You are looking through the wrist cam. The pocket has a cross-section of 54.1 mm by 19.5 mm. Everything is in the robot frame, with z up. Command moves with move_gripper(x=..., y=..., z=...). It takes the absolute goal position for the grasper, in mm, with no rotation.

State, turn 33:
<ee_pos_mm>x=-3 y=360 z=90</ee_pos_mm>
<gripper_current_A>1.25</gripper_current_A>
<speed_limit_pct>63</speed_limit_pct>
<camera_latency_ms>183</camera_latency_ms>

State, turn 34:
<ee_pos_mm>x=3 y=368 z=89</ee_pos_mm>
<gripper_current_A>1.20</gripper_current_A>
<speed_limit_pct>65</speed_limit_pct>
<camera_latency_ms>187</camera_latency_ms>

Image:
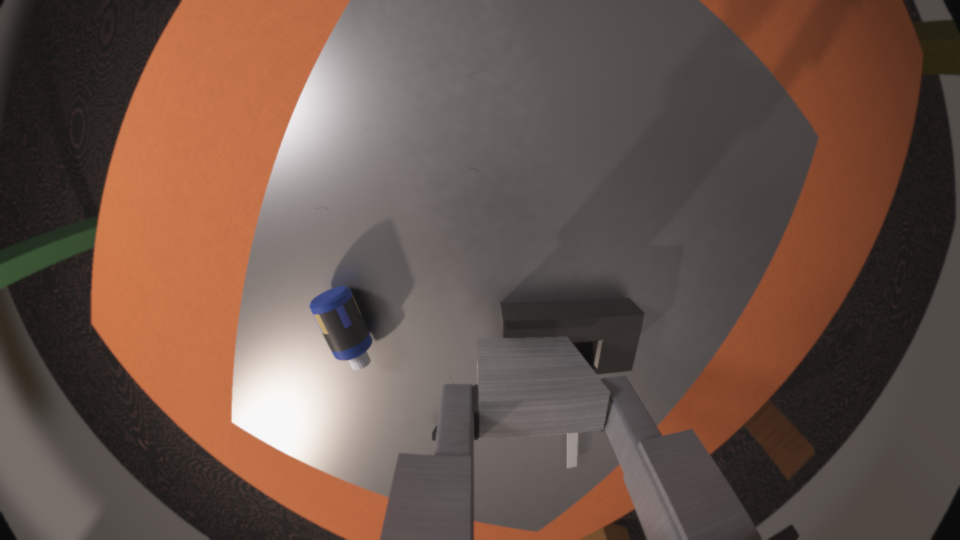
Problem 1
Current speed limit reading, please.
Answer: 65%
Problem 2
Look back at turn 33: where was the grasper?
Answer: x=-3 y=360 z=90
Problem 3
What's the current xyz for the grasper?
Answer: x=3 y=368 z=89
